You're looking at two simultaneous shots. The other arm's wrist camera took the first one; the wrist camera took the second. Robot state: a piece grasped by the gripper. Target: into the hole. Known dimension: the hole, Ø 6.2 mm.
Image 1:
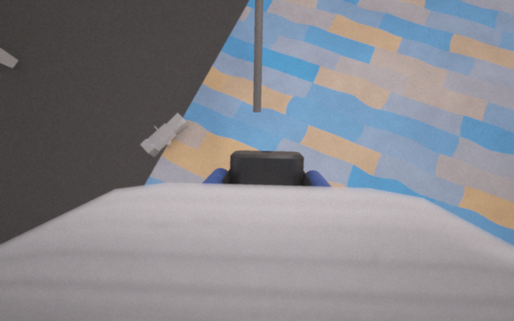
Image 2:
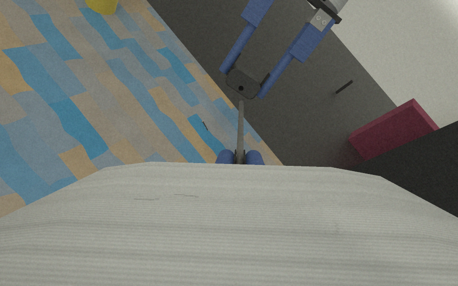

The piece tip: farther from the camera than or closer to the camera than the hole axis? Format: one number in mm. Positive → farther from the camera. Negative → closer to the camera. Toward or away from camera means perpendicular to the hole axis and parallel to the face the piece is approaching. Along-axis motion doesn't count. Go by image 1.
8.0
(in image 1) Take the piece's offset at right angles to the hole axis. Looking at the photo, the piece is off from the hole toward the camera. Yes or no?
No
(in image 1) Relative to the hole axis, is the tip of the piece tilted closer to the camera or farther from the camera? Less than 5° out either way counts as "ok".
ok
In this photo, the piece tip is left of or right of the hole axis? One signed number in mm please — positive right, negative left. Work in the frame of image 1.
-6.0
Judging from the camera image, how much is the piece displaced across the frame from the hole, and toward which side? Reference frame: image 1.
6.0 mm toward the left
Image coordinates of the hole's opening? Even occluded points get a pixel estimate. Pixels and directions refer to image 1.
(266, 151)
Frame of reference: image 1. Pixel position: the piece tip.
(257, 112)
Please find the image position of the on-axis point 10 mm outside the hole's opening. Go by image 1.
(266, 134)
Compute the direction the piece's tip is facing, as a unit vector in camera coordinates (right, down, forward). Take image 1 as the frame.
[-0.02, 0.99, 0.14]
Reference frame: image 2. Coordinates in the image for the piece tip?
(241, 102)
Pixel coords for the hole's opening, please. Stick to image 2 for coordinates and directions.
(241, 88)
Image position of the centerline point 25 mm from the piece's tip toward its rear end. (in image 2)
(241, 109)
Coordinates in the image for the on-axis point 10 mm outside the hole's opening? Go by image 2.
(240, 90)
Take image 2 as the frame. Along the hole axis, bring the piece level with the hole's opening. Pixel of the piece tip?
(241, 96)
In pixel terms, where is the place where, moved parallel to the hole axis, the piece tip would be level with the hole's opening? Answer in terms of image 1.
(256, 150)
